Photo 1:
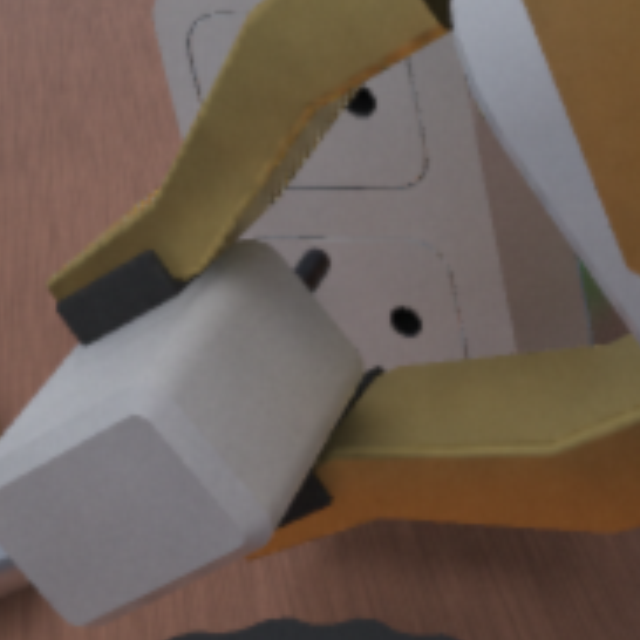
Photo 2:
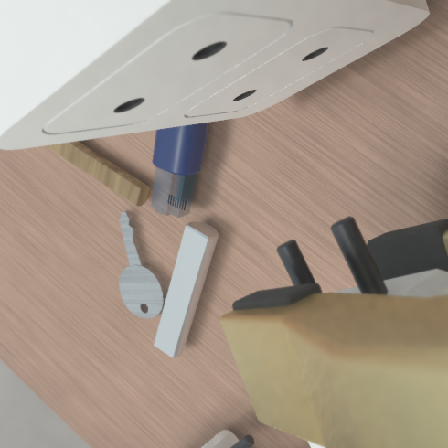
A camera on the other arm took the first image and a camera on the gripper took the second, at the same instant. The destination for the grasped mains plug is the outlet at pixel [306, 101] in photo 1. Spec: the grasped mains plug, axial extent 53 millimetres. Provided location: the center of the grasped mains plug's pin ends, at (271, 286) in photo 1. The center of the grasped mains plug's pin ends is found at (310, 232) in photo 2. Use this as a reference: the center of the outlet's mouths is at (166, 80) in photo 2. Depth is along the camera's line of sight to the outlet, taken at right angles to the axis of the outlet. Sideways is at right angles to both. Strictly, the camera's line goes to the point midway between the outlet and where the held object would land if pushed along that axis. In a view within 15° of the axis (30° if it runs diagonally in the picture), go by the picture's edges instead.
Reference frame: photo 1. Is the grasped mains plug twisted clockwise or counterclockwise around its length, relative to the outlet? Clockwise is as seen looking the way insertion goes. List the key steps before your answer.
Across its tip, its midline runs from (262, 275) to (280, 296)
Matched to the outlet, that would run from (268, 273) to (274, 298)
So it's rolled about 27° counterclockwise
Answer: counterclockwise
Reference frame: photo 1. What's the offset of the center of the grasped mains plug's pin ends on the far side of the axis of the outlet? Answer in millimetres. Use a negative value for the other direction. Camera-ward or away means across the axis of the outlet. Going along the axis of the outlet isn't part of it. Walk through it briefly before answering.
Photo 1: tip at (271, 286), outlet at (306, 101)
Photo 2: tip at (310, 232), outlet at (166, 80)
Let g be the gap along the axis, d the offset away from photo 1's camera, and s the offset to the right in photo 1
s ≈ 15.7 mm
In photo 1 it looks 22.3 mm out along the axis: 0.6 g + 0.8 d - 0.03 s = 22.3
In photo 2 it looks 33.8 mm out along the axis: 0.97 g + 0.24 d + 0.06 s = 33.8
Solving: g = 32.9 mm, d = 3.8 mm
Answer: 3.8
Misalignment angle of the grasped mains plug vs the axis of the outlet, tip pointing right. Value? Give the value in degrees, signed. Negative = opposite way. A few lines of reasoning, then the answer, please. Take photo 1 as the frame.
Tip at (271, 286)
50 mm back along its center line: (117, 505)
If it were straight, that would be at (88, 493)
The difference has a component of 30.1 px right
At about 8.11 px/mm, that's 30.1 / 8.11 = 3.7 mm
Its rear end leans asin(3.7 / 50) = 4° that way, so its tip points left
Answer: -4
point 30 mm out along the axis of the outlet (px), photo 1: (217, 188)
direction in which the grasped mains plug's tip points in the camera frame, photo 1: [0.23, -0.38, 0.90]
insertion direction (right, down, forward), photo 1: [0.31, -0.35, 0.88]
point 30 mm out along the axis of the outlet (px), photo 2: (235, 248)
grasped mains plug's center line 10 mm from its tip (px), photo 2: (333, 280)
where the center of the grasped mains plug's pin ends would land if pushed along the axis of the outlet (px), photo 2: (244, 59)
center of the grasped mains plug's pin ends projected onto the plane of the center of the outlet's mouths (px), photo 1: (363, 182)
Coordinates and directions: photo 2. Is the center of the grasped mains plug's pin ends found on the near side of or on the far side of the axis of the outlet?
far side
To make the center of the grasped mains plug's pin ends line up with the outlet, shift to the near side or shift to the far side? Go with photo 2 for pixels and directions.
near side
